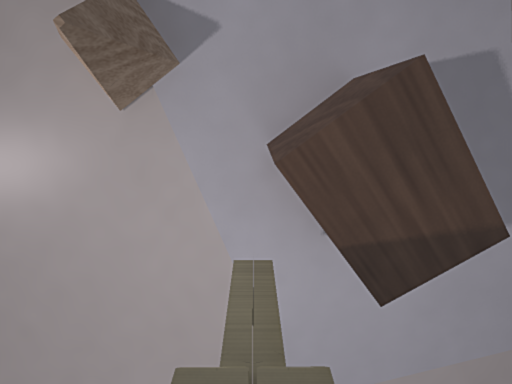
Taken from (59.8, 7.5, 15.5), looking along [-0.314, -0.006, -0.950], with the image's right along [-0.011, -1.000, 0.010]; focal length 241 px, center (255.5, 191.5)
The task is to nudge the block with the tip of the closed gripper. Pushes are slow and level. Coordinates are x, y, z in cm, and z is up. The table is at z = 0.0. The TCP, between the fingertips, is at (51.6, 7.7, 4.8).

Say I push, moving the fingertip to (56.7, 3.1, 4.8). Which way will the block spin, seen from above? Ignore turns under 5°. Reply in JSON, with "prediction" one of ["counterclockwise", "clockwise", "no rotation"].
{"prediction": "clockwise"}
